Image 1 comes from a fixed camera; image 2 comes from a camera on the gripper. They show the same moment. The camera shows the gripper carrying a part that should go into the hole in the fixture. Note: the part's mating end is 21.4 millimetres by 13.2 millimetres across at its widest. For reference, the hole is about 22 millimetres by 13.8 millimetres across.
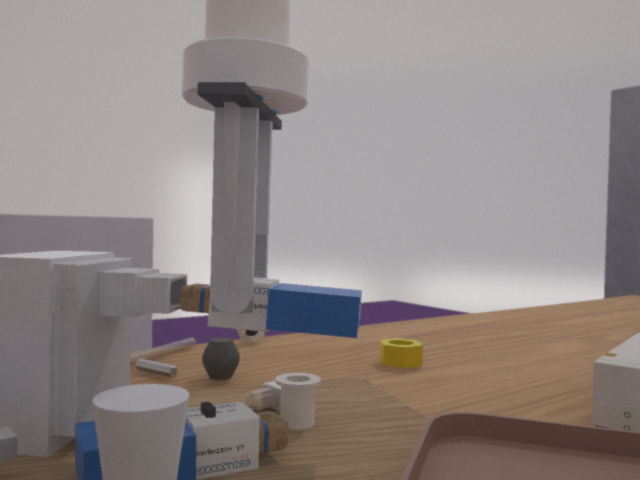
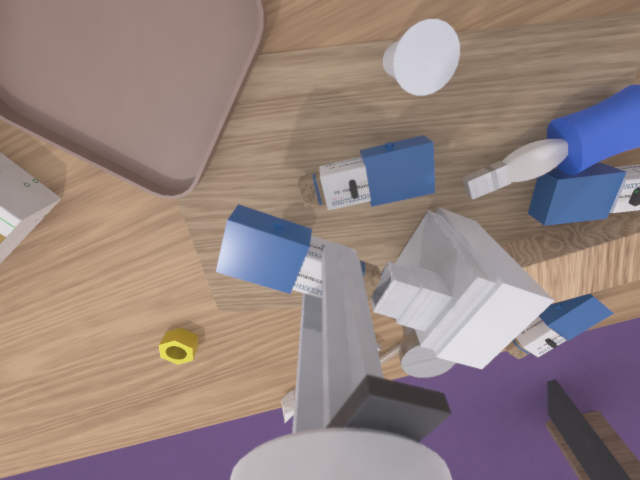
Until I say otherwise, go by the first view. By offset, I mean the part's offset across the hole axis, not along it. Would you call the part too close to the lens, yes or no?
No
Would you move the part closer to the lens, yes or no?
Yes
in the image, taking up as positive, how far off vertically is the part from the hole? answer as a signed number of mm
-2 mm
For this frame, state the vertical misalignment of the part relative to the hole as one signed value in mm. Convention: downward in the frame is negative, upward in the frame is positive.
-2 mm
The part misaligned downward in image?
Yes
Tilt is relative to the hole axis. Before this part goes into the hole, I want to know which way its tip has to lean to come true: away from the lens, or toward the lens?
Away from the lens
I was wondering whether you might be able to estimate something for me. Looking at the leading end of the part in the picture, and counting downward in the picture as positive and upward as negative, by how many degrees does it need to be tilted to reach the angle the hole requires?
+3°
